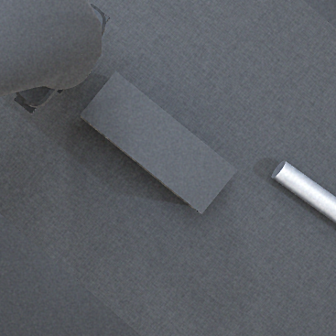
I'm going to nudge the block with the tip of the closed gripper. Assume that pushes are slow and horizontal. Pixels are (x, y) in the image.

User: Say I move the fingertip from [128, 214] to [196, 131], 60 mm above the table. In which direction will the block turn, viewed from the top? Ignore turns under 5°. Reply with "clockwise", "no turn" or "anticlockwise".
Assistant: anticlockwise
